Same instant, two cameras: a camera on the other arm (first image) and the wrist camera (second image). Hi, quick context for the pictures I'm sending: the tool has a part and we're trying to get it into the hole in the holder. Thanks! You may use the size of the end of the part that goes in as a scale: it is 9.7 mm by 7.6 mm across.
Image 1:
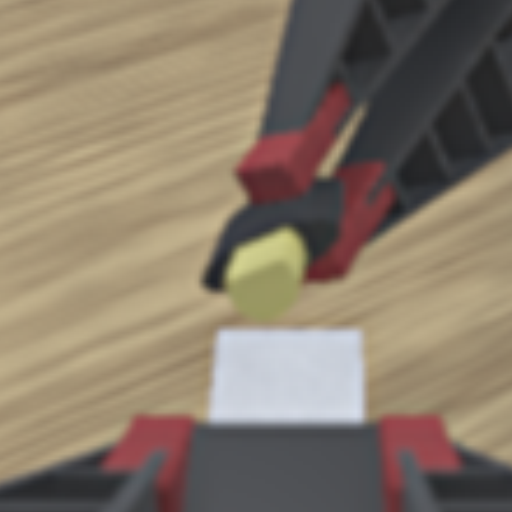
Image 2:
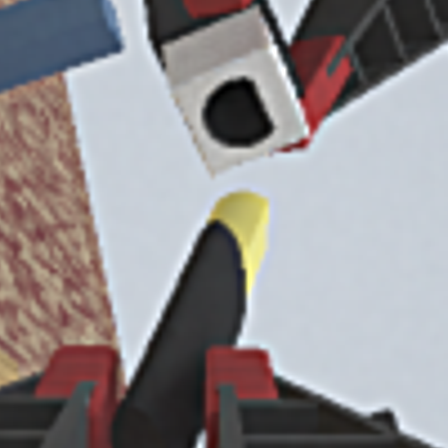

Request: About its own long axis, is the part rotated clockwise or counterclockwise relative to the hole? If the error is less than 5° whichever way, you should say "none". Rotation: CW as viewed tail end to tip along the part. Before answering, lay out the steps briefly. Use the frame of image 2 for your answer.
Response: Across its tip, its midline runs from (221, 214) to (274, 223)
Matched to the hole, that would run from (224, 223) to (272, 214)
So it's rolled about 24° clockwise
Final answer: Clockwise
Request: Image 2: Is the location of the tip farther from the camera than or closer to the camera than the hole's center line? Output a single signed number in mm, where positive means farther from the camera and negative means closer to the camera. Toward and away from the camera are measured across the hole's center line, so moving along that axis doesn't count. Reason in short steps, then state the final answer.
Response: Image 2: tip at (248, 219), hole at (241, 113)
Image 1: tip at (262, 287), hole at (291, 379)
Let g be the gap along the axis, d the offset away from image 2's camera, and s the offset to the right in image 2
s ≈ -2.6 mm
In image 2 it looks 13.6 mm out along the axis: 0.44 g + 0.9 d + 0.01 s = 13.6
In image 1 it looks 12.0 mm out along the axis: 0.69 g - 0.15 d + 0.71 s = 12.0
Solving: g = 21.1 mm, d = 4.8 mm
Final answer: +4.8
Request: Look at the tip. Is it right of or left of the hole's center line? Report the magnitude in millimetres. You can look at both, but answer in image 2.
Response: Left, 2.6 mm
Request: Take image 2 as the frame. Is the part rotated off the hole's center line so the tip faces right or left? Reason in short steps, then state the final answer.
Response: Tip at (248, 219)
30 mm back along its center line: (182, 374)
If it were straight, that would be at (280, 355)
The difference has a component of 100.9 px left
At about 8.87 px/mm, that's 100.9 / 8.87 = 11.4 mm
Its tail end leans asin(11.4 / 30) = 22° that way, so its tip points right
Final answer: Right
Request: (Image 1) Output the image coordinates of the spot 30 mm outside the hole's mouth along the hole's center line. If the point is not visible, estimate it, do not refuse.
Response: (295, 226)
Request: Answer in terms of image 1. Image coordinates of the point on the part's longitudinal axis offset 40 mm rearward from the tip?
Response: (281, 215)
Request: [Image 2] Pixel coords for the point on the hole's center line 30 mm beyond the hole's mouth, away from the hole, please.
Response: (268, 218)
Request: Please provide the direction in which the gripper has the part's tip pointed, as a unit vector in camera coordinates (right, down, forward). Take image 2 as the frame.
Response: [0.27, -0.61, 0.75]
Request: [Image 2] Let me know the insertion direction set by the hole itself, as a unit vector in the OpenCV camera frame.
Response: [-0.10, -0.52, 0.85]
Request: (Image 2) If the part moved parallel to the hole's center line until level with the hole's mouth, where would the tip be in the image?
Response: (231, 146)
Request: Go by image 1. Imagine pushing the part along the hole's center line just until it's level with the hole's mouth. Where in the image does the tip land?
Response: (255, 400)
